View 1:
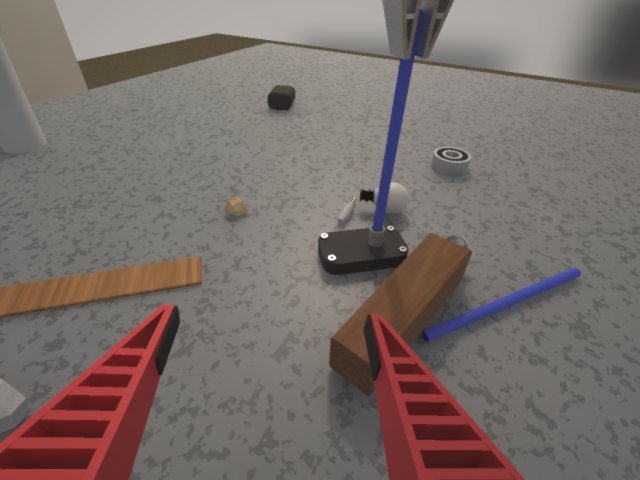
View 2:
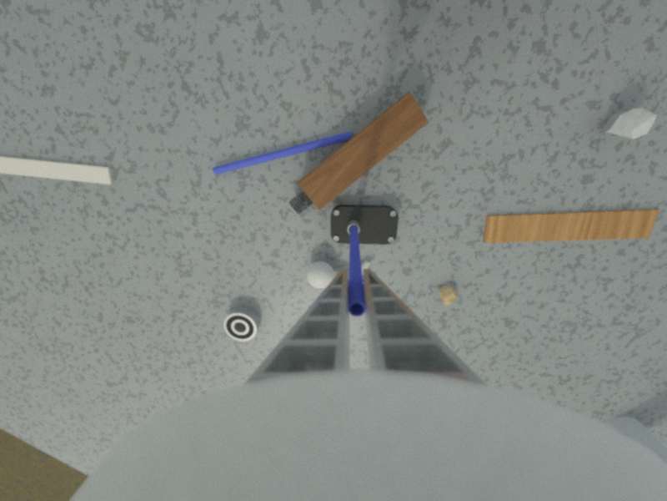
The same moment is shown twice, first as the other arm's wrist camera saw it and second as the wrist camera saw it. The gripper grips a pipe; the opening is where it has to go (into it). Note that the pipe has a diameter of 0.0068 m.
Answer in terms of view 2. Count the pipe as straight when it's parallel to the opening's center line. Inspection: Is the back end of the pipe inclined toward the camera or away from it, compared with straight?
The back end is inclined 2° toward the camera.
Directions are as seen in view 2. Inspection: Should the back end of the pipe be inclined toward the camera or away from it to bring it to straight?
The back end should be inclined 2° away from the camera.
